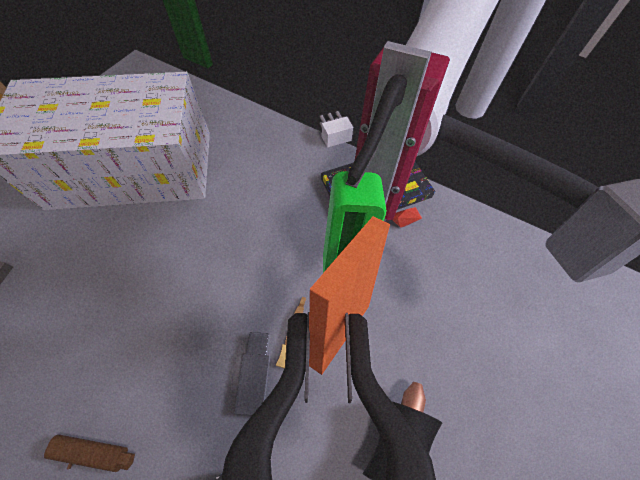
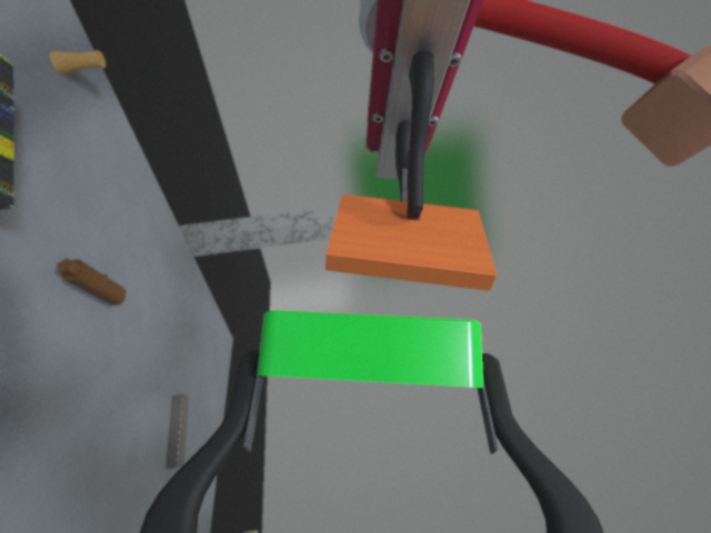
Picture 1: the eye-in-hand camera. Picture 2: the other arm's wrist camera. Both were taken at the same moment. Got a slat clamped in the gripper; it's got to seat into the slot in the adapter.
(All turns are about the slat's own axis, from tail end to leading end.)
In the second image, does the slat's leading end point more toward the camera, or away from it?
toward
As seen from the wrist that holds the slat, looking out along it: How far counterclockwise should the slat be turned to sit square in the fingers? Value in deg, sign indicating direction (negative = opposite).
2
